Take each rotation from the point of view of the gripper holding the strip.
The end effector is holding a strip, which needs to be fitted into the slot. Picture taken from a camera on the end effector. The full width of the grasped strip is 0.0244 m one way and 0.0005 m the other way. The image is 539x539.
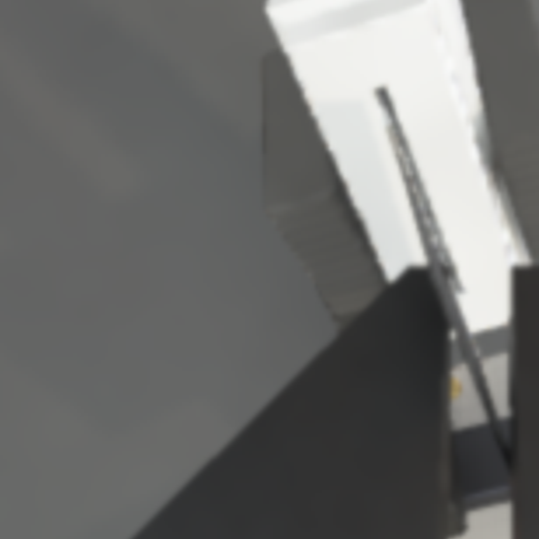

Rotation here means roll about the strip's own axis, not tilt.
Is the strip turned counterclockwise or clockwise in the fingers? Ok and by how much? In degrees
Counterclockwise, 17°
